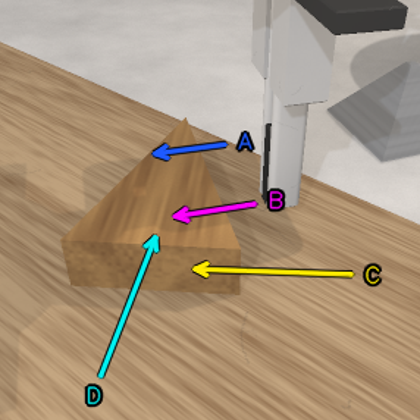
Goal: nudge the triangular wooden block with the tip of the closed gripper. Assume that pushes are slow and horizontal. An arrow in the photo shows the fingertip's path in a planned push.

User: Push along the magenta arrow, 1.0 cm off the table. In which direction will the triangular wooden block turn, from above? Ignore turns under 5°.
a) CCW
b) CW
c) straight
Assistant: c
